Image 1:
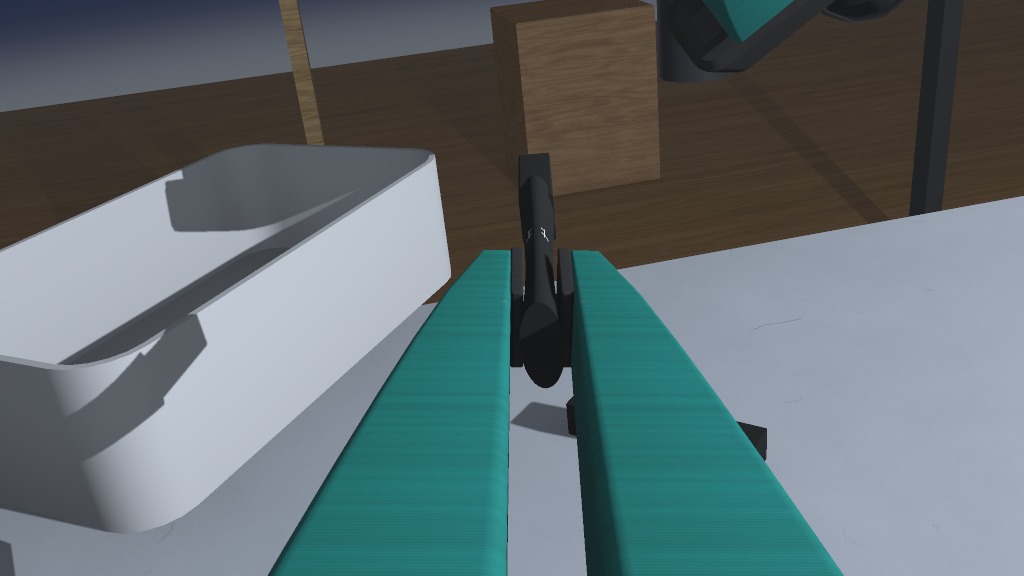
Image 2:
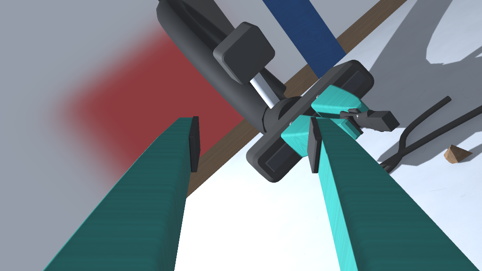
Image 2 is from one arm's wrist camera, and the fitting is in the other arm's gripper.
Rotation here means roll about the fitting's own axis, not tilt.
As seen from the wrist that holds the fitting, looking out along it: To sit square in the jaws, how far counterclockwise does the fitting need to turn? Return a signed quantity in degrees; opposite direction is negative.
-6
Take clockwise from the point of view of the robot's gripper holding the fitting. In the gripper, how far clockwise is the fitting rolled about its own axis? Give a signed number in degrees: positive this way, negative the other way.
-6
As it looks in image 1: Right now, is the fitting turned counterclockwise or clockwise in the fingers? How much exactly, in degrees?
Counterclockwise, 6°
